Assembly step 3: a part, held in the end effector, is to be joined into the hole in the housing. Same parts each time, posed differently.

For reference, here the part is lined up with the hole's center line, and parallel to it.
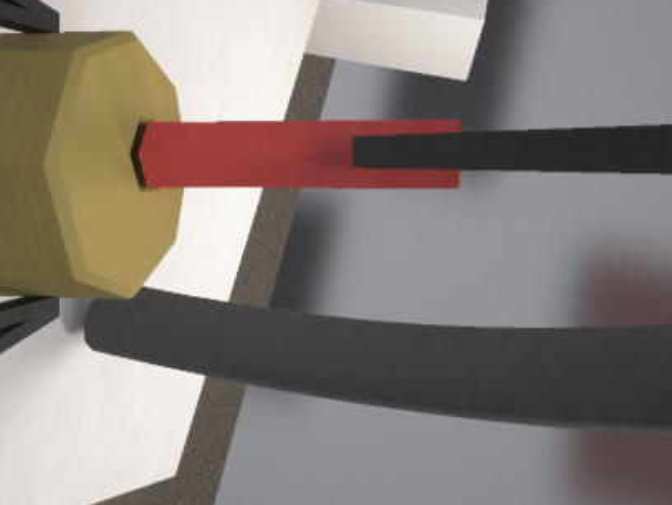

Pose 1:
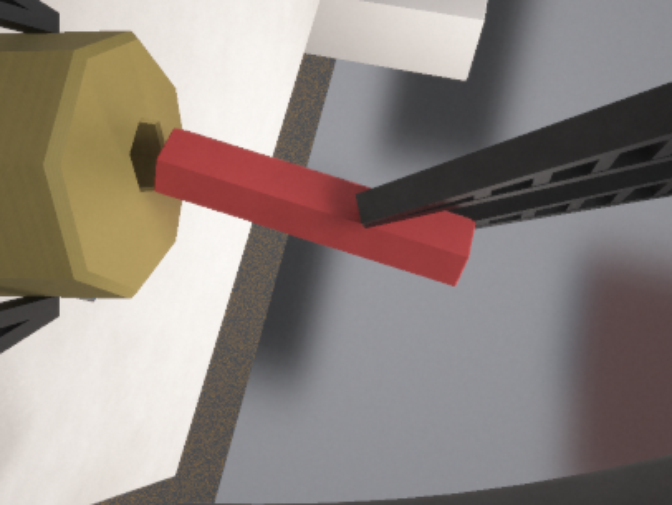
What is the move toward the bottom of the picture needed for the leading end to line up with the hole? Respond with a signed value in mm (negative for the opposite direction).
-1.1

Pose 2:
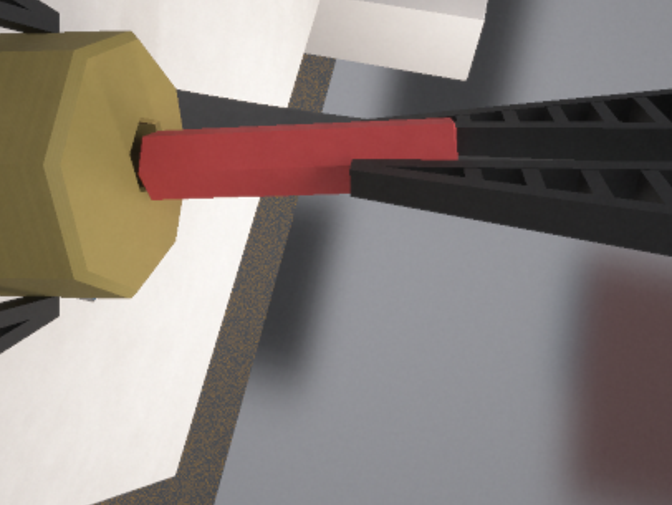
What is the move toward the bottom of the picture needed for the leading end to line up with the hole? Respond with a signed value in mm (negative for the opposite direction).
-2.4

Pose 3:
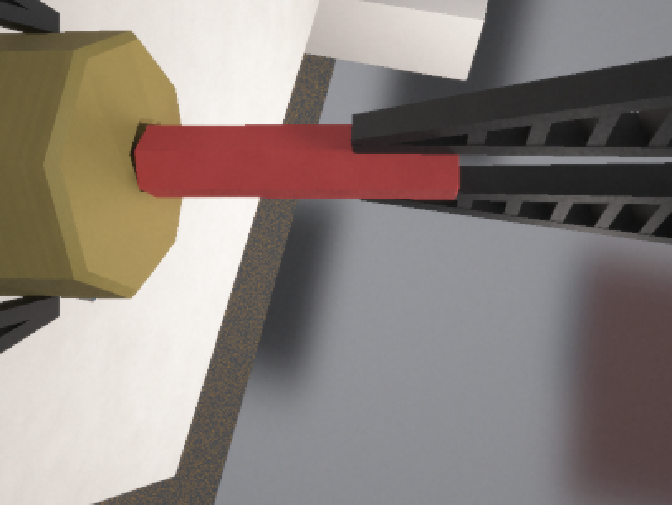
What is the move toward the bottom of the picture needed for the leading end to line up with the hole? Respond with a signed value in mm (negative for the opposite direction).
-1.7

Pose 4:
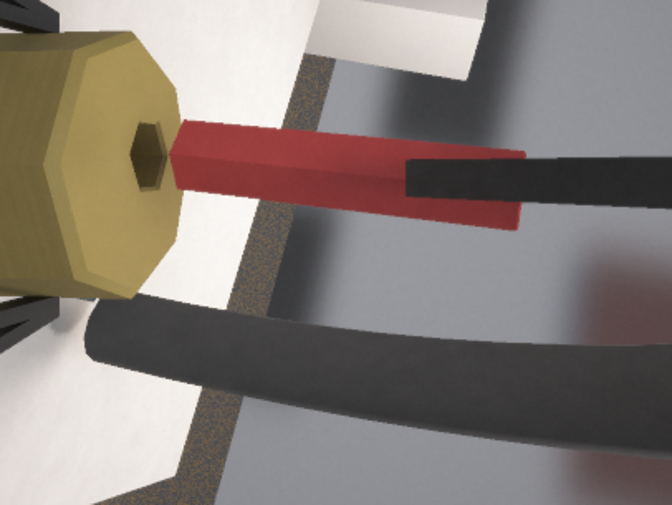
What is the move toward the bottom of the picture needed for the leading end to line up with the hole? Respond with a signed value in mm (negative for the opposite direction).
0.1
